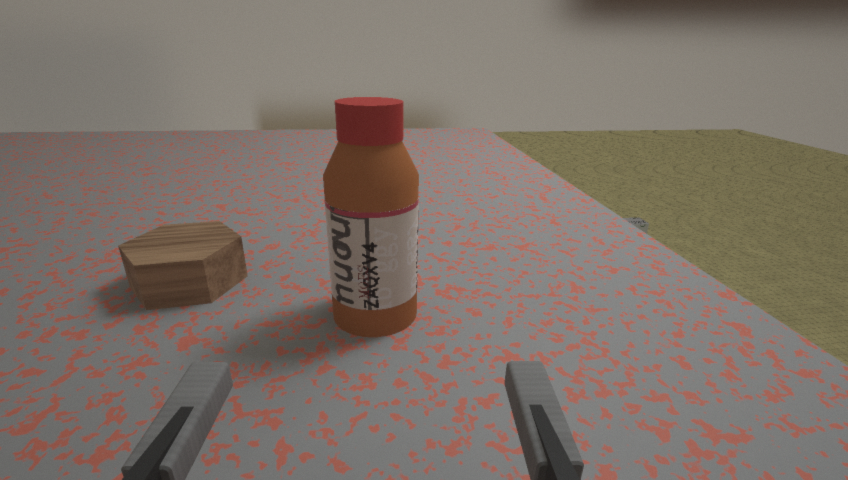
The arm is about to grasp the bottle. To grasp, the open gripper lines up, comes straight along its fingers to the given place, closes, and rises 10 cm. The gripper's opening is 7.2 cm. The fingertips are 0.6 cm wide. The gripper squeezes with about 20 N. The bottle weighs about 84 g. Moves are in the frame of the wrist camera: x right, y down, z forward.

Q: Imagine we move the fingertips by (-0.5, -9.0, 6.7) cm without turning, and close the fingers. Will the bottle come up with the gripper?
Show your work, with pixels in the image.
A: Open fingertips: (288, 105) and (463, 108)
Their height above the table: 10.0 cm
Way in: clear.
The fingers overlap it by 1.5 cm from their tips.
Width at the pads: 2.7 cm
Once gripped, the pads press on it head-on.
Weight: about 84 g
Center of mass: (372, 229)
The pads can hold that.
Answer: Yes
